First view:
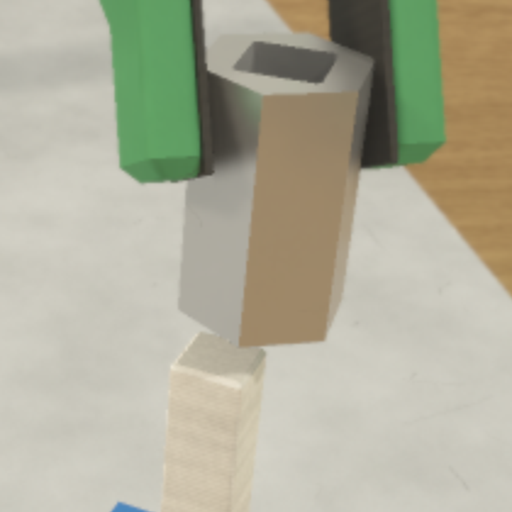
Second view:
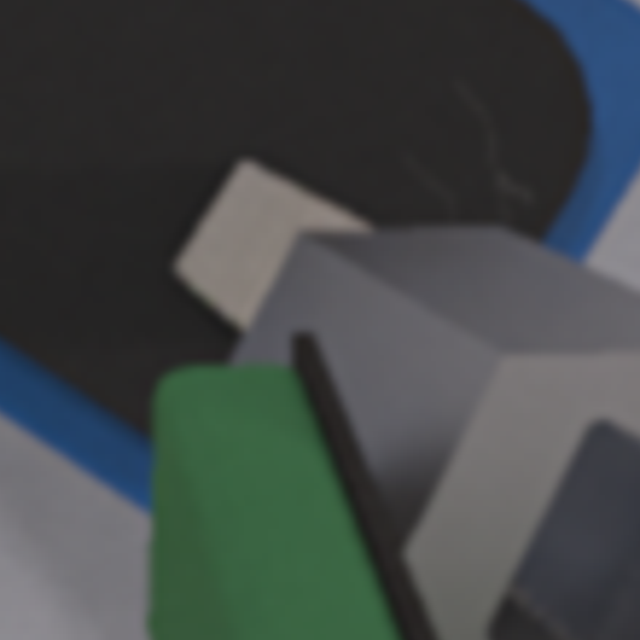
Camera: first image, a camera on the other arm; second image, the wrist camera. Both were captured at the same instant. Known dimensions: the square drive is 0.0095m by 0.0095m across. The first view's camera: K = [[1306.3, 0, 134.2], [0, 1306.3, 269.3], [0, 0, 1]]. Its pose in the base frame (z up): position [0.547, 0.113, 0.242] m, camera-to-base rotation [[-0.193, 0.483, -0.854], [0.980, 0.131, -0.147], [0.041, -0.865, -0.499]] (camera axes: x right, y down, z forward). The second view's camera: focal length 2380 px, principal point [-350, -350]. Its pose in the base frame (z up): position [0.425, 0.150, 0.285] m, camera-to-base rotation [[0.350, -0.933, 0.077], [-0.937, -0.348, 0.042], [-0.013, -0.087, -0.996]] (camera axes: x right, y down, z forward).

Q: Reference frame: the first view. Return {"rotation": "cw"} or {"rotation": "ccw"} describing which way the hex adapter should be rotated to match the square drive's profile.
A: {"rotation": "cw"}
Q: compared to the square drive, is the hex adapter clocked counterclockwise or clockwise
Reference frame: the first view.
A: counterclockwise
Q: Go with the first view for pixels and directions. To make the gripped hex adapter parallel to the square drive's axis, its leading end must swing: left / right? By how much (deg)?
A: 0.0°
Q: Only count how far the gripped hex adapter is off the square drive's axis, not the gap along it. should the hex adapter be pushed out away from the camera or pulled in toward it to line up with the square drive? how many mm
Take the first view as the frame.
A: pulled in toward the camera, 1.2 mm
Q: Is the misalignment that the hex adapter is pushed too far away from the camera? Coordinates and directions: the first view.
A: Yes
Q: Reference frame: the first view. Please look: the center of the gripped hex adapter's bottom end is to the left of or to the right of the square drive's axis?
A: right
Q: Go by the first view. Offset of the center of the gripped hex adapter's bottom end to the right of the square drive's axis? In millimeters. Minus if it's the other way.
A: 4.4
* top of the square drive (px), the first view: [219, 355]
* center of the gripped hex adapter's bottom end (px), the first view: [260, 306]
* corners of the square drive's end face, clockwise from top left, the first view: [200, 331], [262, 348], [239, 381], [175, 363]
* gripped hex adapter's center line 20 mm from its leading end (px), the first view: [276, 155]
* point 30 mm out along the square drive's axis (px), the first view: [239, 131]
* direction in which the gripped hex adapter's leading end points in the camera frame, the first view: [-0.04, 0.87, 0.50]
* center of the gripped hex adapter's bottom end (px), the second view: [405, 404]
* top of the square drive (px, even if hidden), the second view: [450, 377]
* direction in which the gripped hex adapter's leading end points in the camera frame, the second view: [0.01, 0.09, 1.00]
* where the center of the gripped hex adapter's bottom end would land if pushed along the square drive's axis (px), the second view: [366, 375]
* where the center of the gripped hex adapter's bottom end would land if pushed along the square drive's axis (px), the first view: [255, 354]
